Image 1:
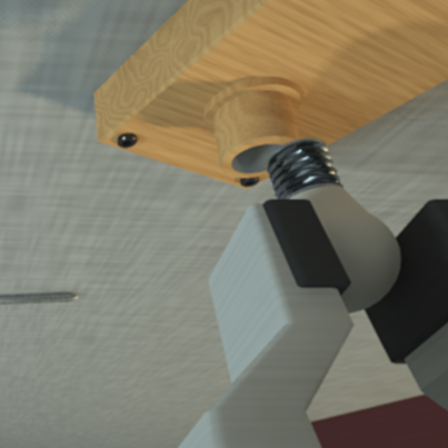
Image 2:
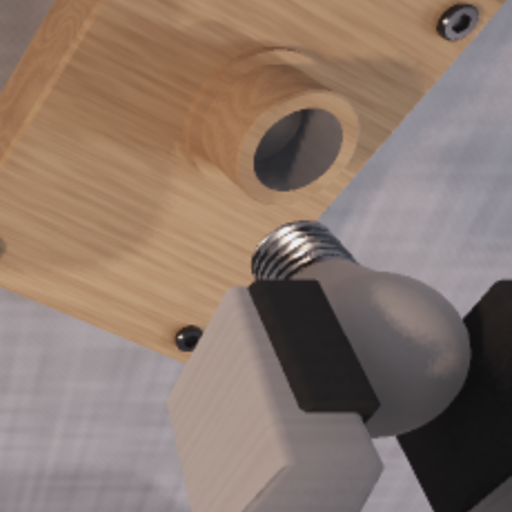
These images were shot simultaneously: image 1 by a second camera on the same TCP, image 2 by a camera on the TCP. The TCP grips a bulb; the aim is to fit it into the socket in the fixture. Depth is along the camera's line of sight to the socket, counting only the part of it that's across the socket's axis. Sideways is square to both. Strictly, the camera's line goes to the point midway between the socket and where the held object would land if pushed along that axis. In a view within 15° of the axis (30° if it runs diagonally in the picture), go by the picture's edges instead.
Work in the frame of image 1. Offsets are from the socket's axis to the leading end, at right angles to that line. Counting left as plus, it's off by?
-6.9 mm

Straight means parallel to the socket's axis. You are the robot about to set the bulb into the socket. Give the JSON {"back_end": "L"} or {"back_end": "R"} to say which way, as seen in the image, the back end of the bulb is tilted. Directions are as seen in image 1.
{"back_end": "R"}

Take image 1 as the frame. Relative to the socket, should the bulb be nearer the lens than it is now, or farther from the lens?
Farther
